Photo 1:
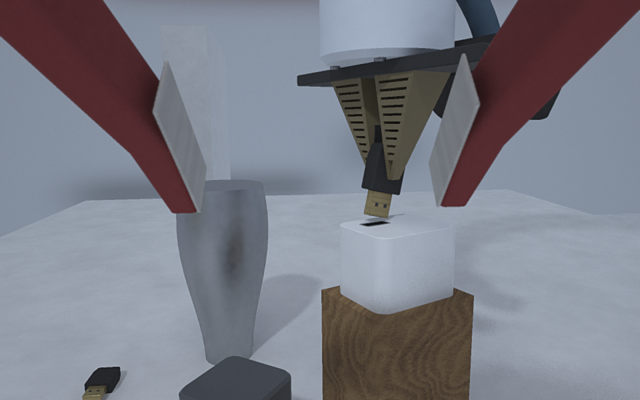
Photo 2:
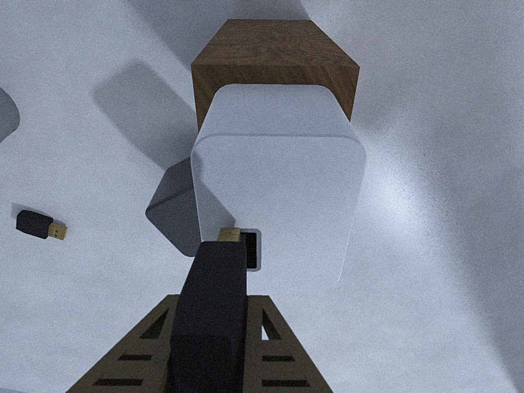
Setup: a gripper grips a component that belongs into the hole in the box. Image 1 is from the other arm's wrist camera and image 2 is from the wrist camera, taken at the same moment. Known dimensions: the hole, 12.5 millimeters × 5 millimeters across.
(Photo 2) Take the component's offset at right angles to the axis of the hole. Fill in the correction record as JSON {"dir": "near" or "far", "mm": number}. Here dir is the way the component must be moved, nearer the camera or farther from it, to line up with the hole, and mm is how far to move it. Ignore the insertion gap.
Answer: {"dir": "far", "mm": 2.7}
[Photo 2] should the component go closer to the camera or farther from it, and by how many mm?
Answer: farther from the camera, 2.7 mm
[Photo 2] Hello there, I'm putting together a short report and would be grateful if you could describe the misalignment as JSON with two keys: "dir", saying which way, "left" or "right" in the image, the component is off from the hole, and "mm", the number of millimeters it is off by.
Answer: {"dir": "left", "mm": 3.8}
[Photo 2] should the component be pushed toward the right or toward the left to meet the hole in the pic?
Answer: toward the right
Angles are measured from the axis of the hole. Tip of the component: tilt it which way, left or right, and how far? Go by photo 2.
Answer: 2° to the left
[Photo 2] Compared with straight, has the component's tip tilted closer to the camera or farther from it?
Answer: Farther from the camera.
